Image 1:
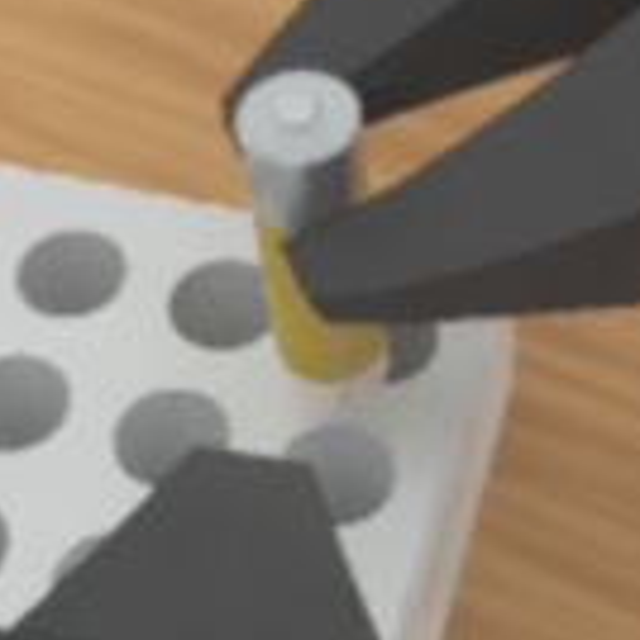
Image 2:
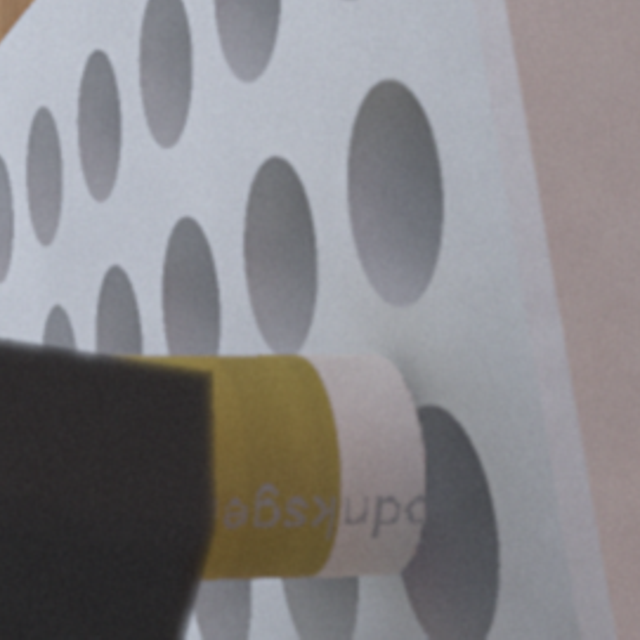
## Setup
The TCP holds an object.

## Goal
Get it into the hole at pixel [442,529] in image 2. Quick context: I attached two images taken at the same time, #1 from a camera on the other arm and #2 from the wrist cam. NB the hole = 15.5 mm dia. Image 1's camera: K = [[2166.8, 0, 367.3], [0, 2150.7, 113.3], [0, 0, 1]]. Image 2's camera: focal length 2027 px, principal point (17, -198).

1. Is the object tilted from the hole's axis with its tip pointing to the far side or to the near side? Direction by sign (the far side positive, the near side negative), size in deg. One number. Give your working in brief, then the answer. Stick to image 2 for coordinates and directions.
If it were straight, the object would be seen about 66° from end-on
It's seen about 67° from end-on
Its rear end leans 67 - 66 = 1° to the far side, so its tip points to the near side
Final answer: -1

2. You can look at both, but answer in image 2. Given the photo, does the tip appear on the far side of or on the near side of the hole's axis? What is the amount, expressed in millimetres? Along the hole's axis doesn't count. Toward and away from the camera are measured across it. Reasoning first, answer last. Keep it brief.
Image 2: tip at (386, 463), hole at (442, 529)
Image 1: tip at (334, 365), hole at (381, 336)
Let g be the gap along the axis, d the offset away from image 2's camera, and s the offset downward in image 2
s ≈ -4.3 mm
In image 2 it looks 3.2 mm out along the axis: 0.9 g + 0.43 d + 0.01 s = 3.2
In image 1 it looks -3.5 mm out along the axis: 0.58 g - 0.76 d - 0.29 s = -3.5
Solving: g = 0.5 mm, d = 6.6 mm
Final answer: Far side, 6.6 mm

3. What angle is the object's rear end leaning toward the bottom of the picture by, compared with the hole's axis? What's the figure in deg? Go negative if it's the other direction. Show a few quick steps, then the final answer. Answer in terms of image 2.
Tip at (386, 463)
10 mm back along its center line: (247, 465)
If it were straight, that would be at (248, 470)
The difference has a component of 5.7 px toward the top of the picture
At about 15.74 px/mm, that's 5.7 / 15.74 = 0.4 mm
Its rear end leans asin(0.4 / 10) = 2° that way, so its tip points toward the bottom of the picture
Final answer: -2

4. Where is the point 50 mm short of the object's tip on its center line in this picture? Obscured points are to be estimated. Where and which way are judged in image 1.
(298, 115)

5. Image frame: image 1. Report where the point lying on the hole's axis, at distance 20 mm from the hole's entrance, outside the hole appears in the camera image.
(377, 243)

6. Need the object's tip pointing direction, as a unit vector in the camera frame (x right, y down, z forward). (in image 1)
[0.07, 0.66, 0.75]

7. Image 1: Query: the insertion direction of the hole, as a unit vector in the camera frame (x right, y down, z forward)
[0.03, 0.66, 0.75]

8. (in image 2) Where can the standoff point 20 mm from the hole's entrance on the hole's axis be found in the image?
(147, 548)

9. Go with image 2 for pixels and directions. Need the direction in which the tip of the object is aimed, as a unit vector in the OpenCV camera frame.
[0.97, 0.06, 0.23]

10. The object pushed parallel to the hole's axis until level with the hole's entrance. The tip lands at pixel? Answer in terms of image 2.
(391, 462)

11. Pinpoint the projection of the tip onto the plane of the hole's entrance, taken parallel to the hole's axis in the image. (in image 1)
(334, 367)

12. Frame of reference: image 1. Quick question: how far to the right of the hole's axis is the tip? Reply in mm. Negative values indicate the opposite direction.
-6.5

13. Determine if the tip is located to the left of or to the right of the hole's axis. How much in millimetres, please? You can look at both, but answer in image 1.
Left, 6.5 mm
